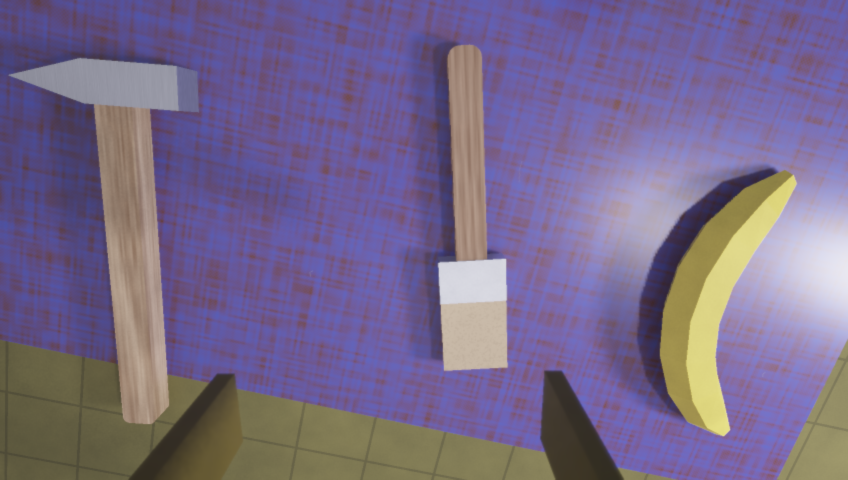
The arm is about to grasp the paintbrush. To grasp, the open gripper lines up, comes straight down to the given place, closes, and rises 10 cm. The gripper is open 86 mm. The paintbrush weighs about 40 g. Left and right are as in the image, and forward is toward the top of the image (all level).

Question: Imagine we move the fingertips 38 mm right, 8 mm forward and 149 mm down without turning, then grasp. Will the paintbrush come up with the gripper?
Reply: Yes.
